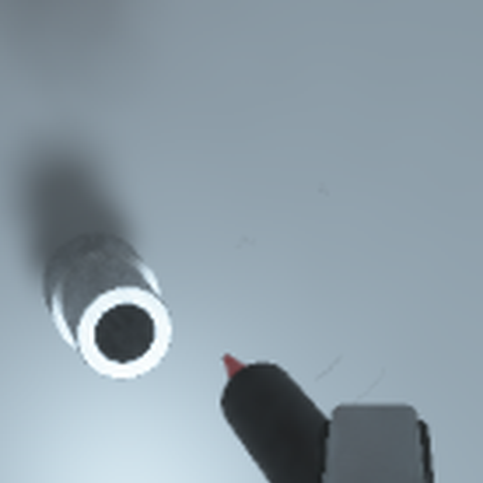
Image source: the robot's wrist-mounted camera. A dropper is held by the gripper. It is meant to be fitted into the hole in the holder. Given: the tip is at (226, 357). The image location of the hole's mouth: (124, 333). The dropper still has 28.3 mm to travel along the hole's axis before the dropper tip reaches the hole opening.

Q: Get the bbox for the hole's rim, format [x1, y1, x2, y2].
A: [93, 303, 155, 363]
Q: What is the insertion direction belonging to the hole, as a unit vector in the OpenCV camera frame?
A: [-0.41, -0.31, 0.86]
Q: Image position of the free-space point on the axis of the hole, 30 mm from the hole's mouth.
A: (157, 386)
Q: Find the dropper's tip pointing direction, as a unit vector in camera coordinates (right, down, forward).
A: [-0.39, -0.31, 0.87]
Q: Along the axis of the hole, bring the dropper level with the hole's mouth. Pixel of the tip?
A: (189, 311)
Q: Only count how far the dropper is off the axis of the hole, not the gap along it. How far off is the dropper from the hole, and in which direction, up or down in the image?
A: 2.8 mm up
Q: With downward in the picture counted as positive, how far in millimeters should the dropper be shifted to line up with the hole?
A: +2.8 mm
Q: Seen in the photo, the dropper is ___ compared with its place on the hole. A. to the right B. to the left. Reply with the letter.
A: A
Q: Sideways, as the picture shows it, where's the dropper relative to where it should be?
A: Too far right
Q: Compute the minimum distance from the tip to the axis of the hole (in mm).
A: 14.4 mm
